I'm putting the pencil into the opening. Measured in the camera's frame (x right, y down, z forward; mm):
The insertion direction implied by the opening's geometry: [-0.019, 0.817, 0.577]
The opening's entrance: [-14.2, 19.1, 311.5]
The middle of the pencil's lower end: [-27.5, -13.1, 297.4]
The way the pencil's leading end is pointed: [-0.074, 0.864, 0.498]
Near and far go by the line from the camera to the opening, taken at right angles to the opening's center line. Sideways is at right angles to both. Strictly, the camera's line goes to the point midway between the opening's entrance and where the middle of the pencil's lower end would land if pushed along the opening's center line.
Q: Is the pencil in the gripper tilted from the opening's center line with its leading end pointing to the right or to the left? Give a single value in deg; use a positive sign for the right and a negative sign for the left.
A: -4
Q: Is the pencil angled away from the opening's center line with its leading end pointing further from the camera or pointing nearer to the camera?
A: Nearer
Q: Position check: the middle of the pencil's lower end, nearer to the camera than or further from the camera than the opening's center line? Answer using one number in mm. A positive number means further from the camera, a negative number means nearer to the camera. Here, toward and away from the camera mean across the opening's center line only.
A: 8
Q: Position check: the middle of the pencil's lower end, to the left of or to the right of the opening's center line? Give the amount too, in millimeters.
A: Left, 13 mm
